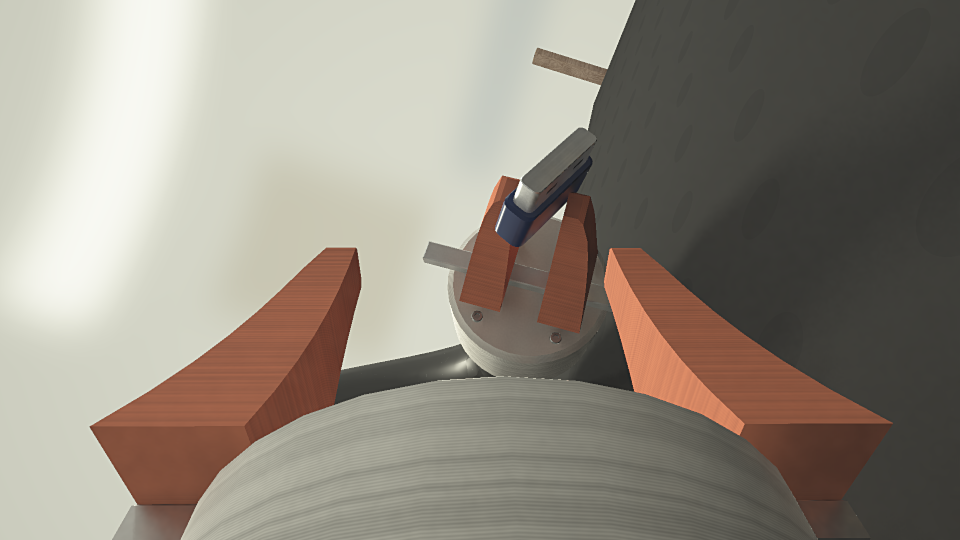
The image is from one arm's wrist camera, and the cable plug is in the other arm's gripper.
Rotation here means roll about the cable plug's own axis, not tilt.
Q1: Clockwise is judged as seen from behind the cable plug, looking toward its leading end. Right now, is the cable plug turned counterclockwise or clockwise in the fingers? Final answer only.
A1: counterclockwise
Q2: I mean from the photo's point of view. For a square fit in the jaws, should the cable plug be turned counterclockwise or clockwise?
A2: counterclockwise
